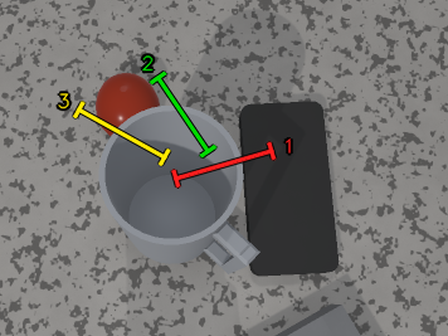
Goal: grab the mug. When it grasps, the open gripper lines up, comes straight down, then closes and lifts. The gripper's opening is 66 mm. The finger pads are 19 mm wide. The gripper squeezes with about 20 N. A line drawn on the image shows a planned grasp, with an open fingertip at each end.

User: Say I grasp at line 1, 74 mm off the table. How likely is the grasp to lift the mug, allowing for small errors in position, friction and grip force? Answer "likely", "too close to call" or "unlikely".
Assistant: likely
